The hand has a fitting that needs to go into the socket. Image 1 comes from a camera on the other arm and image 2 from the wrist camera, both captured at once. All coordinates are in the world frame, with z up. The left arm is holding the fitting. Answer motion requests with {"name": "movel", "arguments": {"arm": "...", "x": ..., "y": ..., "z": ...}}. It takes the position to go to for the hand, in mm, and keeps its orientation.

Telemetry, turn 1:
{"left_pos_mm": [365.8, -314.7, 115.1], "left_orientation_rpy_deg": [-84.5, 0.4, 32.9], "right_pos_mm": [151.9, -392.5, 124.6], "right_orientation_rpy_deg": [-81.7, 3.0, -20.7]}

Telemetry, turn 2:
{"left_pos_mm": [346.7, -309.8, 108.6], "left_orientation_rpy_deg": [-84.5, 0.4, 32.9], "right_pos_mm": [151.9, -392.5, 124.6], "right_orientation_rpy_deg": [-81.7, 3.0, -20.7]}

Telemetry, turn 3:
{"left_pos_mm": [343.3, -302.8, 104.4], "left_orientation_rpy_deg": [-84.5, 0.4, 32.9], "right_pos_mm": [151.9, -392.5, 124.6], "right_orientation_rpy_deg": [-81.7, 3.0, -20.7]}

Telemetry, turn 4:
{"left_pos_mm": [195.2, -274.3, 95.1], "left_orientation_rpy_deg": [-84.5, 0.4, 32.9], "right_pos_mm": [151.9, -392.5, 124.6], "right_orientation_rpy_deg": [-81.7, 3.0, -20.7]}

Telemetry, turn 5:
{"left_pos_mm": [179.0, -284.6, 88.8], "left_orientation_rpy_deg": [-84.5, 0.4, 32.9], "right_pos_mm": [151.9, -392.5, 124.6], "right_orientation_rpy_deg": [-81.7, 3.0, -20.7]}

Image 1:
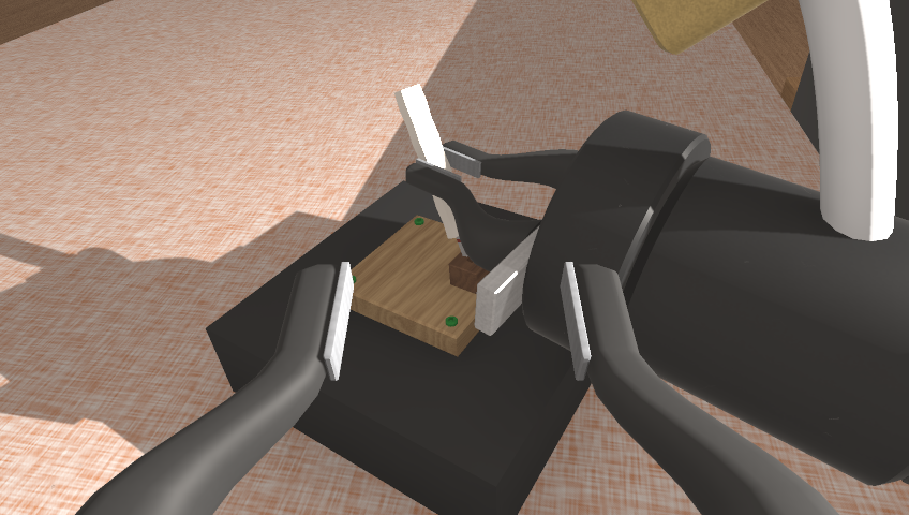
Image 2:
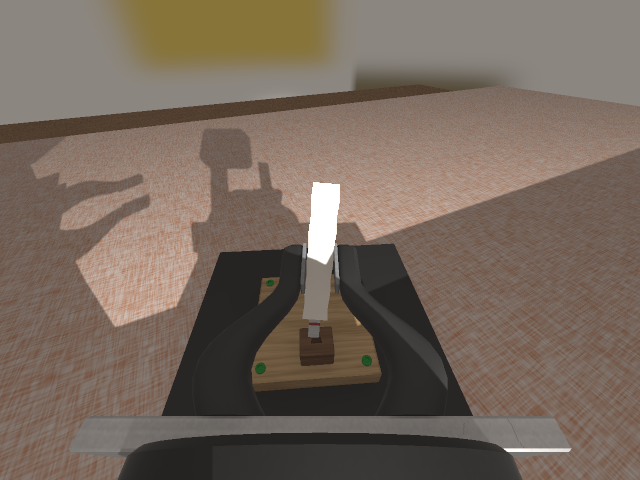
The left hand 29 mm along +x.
{"name": "movel", "arguments": {"arm": "left", "x": 208.0, "y": -284.6, "z": 88.8}}
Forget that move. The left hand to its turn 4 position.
{"name": "movel", "arguments": {"arm": "left", "x": 195.2, "y": -274.3, "z": 95.1}}
